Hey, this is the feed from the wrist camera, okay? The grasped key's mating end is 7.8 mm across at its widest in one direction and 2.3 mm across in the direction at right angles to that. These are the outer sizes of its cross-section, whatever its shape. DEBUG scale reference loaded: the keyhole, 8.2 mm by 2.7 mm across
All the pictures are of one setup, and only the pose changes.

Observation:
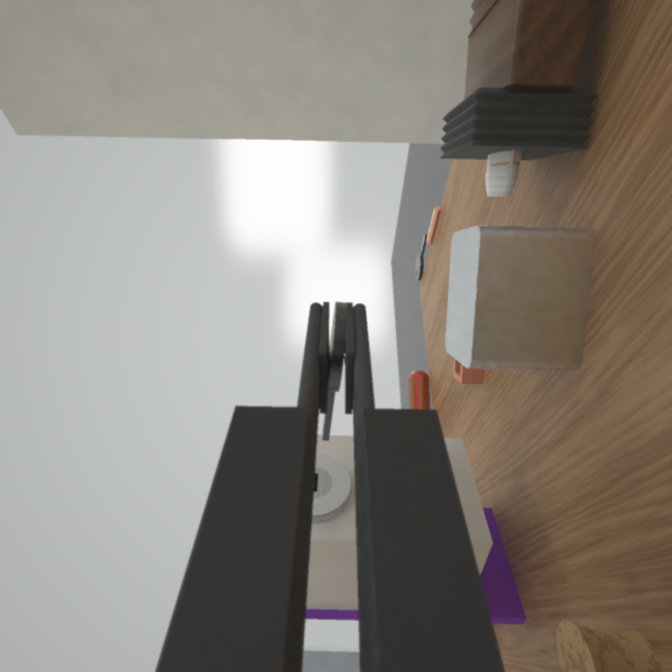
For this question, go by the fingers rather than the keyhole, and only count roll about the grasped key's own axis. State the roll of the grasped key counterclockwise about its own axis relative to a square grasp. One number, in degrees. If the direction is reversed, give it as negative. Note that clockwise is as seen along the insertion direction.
0.1

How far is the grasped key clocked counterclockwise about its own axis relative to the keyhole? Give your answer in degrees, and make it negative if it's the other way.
0.3

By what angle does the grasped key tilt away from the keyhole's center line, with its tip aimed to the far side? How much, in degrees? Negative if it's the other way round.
-1.3

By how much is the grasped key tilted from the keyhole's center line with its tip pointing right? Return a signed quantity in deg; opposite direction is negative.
-5.1
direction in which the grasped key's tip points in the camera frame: [-0.10, 0.84, 0.54]

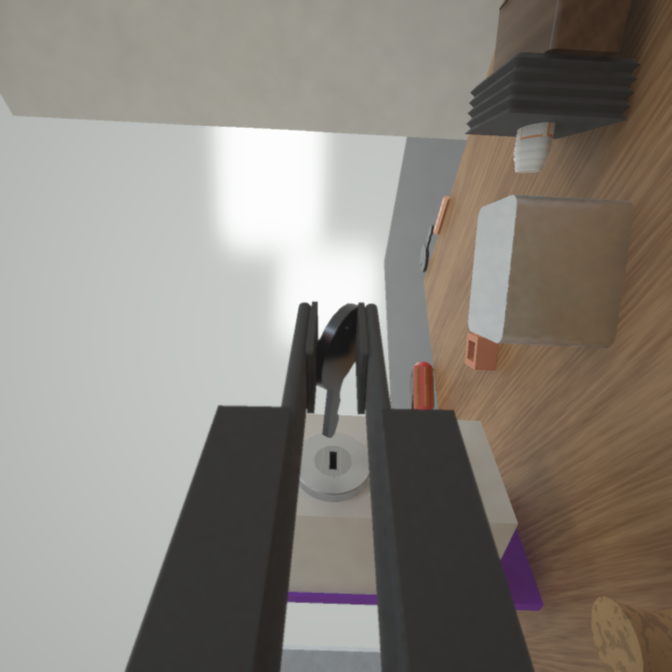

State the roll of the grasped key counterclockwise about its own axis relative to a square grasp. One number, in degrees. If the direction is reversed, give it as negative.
-29.6

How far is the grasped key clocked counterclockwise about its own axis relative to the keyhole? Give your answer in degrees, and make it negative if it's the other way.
-29.5

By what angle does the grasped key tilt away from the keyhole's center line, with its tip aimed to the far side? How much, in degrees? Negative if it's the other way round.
1.1

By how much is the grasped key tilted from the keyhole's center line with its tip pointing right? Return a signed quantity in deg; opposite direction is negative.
-2.7
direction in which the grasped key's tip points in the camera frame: [-0.09, 0.81, 0.58]

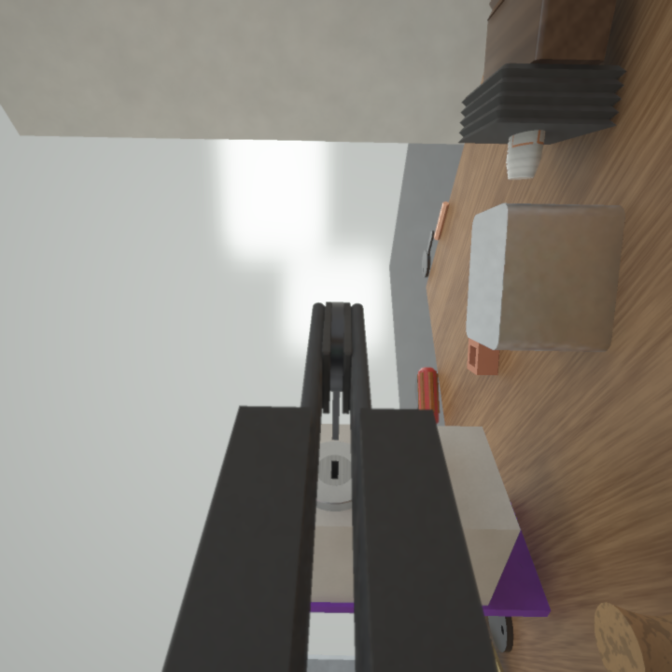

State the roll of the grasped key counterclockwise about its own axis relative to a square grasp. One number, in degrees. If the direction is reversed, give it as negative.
0.0

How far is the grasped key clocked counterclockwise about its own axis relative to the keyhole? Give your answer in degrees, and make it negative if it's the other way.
0.0

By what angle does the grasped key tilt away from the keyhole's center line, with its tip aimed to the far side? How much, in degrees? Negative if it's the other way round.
0.0

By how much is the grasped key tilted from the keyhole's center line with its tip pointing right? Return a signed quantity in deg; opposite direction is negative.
0.0
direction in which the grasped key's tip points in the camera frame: [-0.02, 0.83, 0.55]

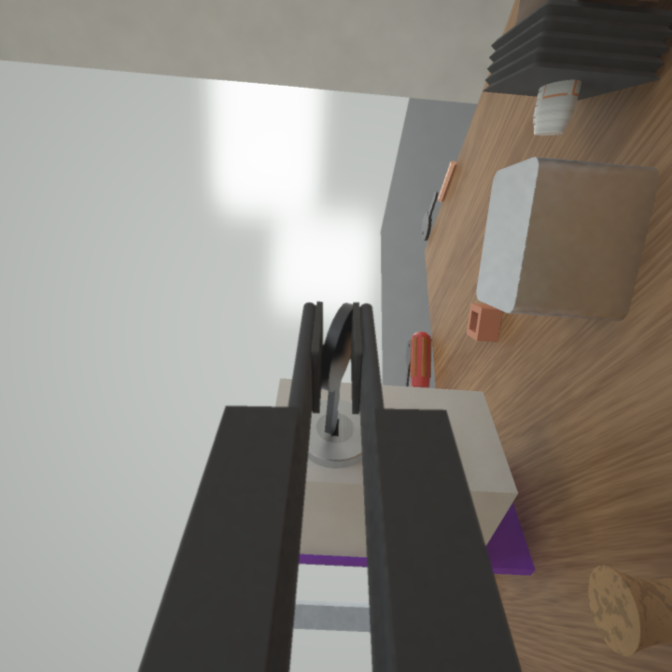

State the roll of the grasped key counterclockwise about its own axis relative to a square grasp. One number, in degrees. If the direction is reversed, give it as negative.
-19.2

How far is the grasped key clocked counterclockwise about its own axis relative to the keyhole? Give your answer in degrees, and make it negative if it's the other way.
-19.0

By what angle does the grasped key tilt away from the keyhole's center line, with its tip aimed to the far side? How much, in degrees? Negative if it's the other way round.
0.0

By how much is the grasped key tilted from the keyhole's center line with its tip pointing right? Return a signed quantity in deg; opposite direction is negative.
0.0
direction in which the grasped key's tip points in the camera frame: [-0.08, 0.78, 0.62]

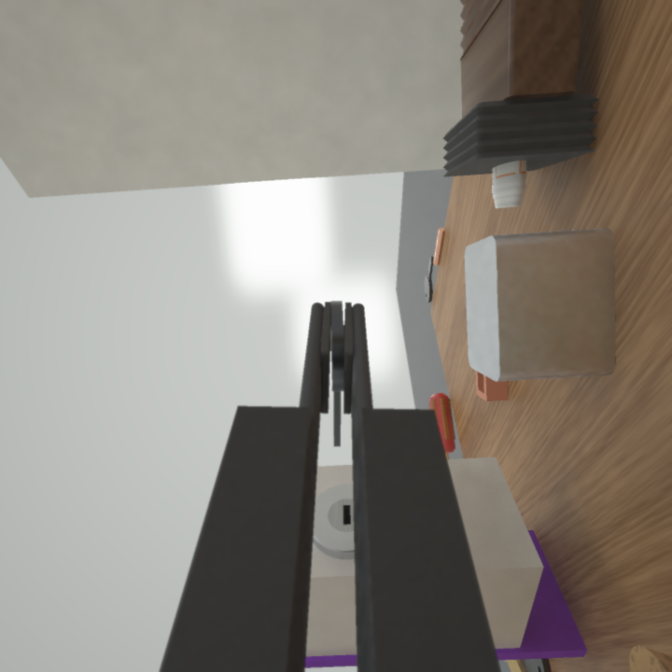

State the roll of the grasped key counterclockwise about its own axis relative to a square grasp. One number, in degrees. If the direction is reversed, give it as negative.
2.0

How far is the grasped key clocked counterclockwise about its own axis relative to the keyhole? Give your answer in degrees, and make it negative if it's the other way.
1.1

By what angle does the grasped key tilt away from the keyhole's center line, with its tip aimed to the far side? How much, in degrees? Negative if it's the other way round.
-1.4

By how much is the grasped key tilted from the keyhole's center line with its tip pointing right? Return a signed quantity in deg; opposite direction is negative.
-3.8
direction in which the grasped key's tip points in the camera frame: [0.00, 0.88, 0.48]

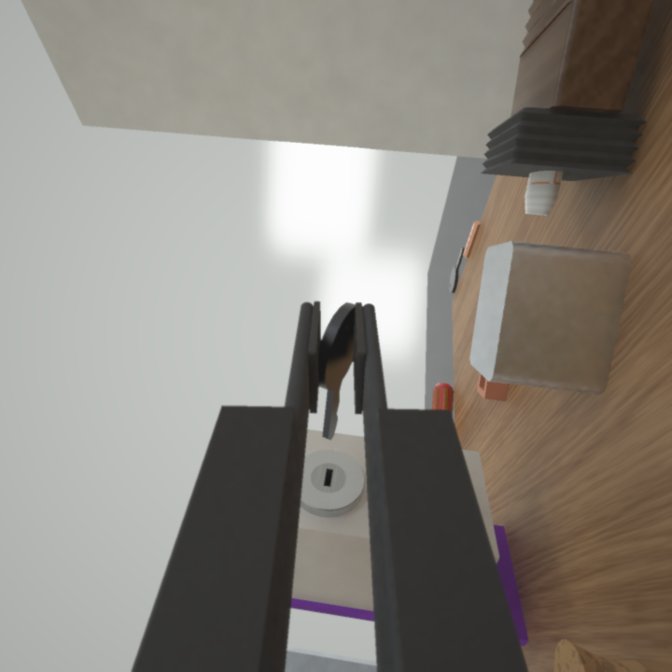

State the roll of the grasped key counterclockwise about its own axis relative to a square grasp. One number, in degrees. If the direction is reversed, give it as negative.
-24.7

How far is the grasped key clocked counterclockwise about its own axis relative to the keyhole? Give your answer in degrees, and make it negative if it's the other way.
-18.1

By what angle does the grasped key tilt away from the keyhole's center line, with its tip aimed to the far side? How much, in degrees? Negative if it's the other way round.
0.2

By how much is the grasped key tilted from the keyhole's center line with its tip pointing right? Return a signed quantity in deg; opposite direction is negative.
-2.4
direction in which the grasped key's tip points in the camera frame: [-0.10, 0.83, 0.56]

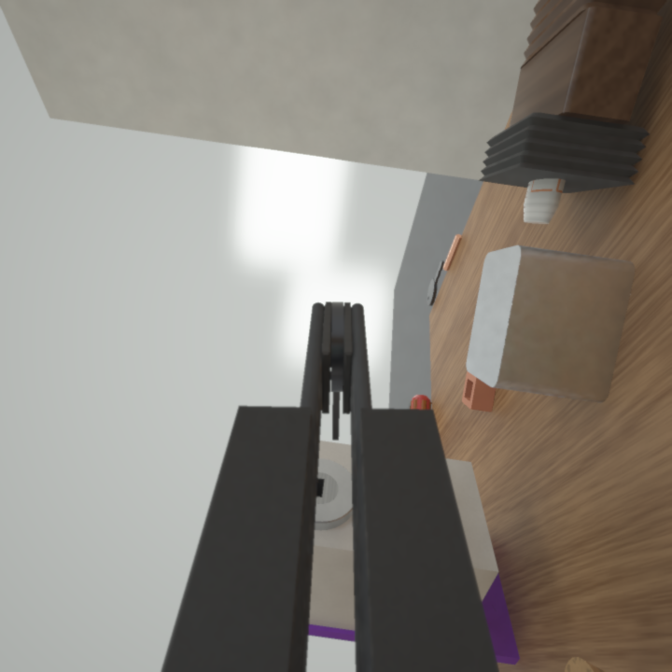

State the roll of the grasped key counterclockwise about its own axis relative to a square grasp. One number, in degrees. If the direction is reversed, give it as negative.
0.7

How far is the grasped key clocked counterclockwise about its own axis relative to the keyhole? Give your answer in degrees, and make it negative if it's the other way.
4.4

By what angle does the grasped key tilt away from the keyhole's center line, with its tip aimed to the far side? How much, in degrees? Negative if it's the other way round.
2.5

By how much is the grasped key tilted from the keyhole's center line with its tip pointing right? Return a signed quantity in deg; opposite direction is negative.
5.9
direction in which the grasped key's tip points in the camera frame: [-0.02, 0.83, 0.55]

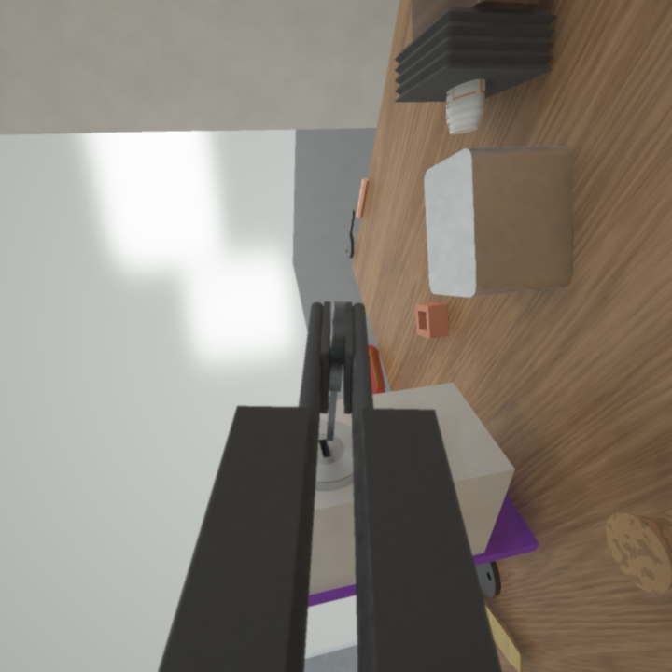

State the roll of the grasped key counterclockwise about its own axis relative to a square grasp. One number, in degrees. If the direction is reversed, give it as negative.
0.0

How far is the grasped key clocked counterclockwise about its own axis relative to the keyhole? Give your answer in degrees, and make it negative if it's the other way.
-14.1

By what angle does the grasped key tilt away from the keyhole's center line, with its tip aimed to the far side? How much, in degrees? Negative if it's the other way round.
-0.7

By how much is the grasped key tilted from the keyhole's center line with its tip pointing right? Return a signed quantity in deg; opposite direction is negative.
-2.8
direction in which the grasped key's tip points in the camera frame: [-0.07, 0.84, 0.54]
